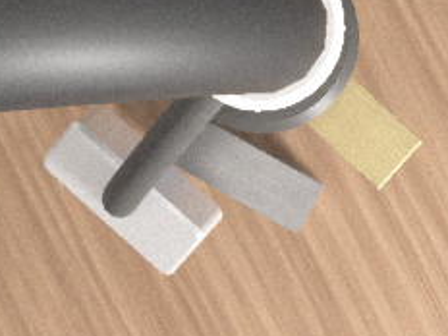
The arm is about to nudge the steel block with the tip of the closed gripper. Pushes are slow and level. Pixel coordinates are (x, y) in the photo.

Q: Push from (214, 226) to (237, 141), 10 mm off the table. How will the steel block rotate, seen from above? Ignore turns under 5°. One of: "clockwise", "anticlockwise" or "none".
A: clockwise
